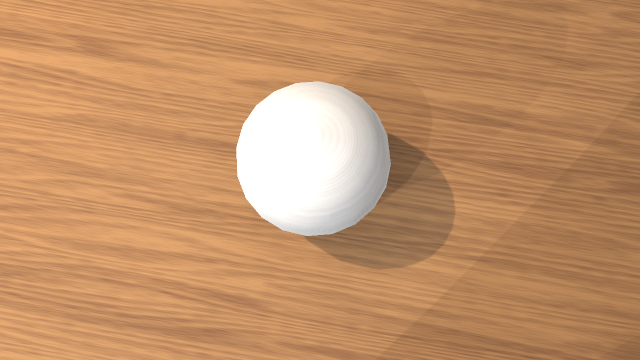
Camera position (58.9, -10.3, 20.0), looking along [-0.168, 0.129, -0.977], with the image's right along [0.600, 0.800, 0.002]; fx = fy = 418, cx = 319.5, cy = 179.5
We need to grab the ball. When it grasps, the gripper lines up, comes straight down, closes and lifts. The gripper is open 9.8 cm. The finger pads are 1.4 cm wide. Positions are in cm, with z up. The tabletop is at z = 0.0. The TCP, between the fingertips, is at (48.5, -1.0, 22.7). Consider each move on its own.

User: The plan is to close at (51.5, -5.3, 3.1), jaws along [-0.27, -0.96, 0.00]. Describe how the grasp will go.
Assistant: The fingers miss it, and close on air.

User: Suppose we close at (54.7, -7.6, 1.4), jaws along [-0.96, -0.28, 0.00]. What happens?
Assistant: It's held firmly, and lifts cleanly.

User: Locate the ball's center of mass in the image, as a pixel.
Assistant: (313, 159)
